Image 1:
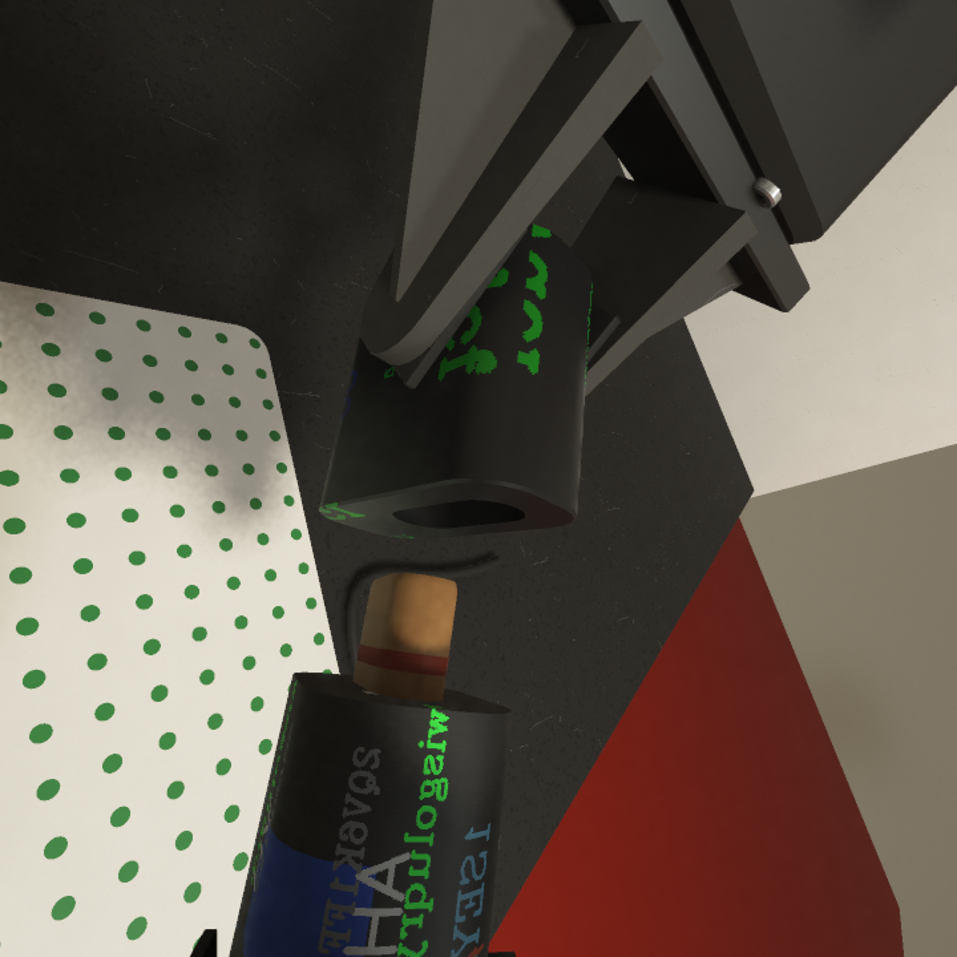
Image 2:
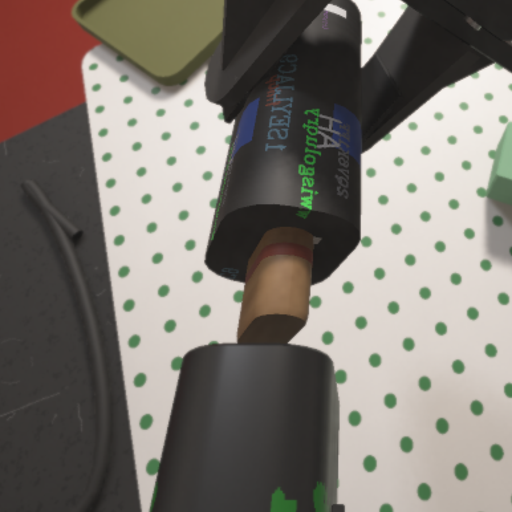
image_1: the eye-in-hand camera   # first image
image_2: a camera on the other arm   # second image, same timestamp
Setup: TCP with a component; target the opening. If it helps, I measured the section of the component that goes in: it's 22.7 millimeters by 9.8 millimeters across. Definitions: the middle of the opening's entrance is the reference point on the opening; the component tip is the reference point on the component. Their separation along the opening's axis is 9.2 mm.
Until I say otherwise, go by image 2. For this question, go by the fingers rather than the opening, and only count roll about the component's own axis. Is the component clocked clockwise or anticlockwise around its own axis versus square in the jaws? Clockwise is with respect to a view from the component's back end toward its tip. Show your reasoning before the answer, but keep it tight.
Across its tip, its midline runs from x=245, y=330 to x=294, y=336
Square in the fingers, that would run from x=248, y=327 to x=290, y=338
So it's rolled about 21° clockwise
Final answer: clockwise
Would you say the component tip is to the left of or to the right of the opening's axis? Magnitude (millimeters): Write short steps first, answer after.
Tip at x=270, y=333, opening at x=266, y=376
Gap along the axis ≈ 9.2 mm
Pushed straight in, it lands at x=263, y=391
Its miss has a component of 1.1 px to the left
Scale that way ≈ 6.16 px/mm
Offset = 1.1 / 6.16 = 0.2 mm
Final answer: 0.2 mm left
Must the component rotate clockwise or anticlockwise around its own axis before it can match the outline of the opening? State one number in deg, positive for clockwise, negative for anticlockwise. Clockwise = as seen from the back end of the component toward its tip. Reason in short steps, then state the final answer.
Across its tip, its midline runs from x=245, y=330 to x=294, y=336
Matched to the opening, that would run from x=244, y=333 to x=295, y=333
So it's rolled about 23° anticlockwise
Final answer: 23
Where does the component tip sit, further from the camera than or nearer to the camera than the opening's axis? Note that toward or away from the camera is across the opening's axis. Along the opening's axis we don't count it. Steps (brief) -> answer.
Image 2: tip at x=270, y=333, opening at x=266, y=376
Image 1: tip at x=412, y=582, opening at x=454, y=515
Let g be the gap along the axis, d the offset away from image 2's camera, and s the offset to the right in image 2
s ≈ -0.2 mm
In image 2 it looks 6.8 mm out along the axis: 0.98 g - 0.22 d = 6.8
In image 1 it looks -5.1 mm across the axis (right is positive): -0.53 d - 0.85 s = -5.1
Solving: g = 9.2 mm, d = 9.9 mm
Final answer: further
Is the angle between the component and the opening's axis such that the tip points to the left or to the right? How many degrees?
0°
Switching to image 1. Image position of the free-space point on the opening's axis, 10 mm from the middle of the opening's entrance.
x=444, y=585
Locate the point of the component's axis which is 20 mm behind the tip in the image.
x=388, y=723
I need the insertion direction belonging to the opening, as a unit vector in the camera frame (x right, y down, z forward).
[0.13, -0.94, 0.32]
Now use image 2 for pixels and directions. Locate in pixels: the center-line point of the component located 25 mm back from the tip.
x=284, y=209
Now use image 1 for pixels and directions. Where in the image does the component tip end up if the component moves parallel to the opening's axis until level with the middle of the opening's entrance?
x=421, y=524
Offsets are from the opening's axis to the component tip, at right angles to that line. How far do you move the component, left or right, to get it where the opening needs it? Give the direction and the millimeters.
4.8 mm right
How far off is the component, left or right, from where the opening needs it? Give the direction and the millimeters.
4.8 mm left
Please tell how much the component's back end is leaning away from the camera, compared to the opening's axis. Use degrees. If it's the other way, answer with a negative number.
0
